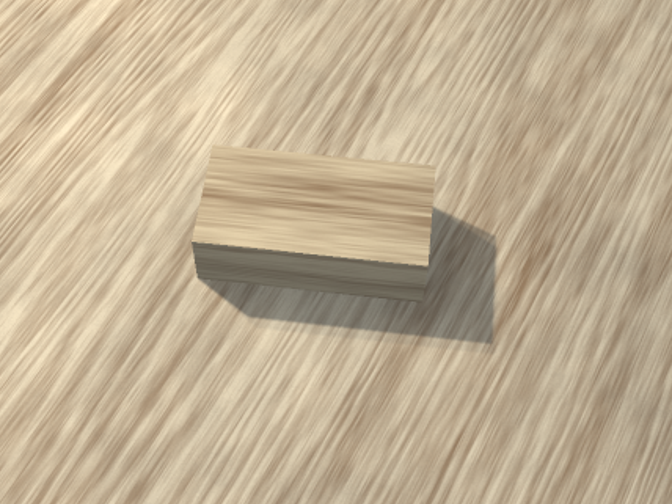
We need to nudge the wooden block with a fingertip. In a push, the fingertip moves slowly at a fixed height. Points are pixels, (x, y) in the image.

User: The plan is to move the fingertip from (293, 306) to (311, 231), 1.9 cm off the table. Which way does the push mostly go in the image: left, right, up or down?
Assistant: up

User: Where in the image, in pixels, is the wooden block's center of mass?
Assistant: (315, 222)

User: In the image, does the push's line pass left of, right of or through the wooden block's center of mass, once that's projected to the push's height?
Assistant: Through it

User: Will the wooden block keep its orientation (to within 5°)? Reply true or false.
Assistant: true
